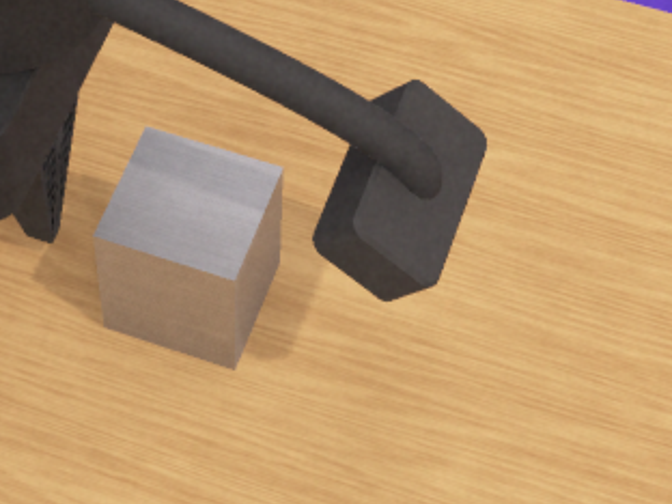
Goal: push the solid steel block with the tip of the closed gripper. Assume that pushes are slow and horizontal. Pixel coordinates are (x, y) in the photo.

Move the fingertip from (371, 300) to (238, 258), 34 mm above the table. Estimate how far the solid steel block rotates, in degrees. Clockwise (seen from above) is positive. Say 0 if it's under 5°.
0
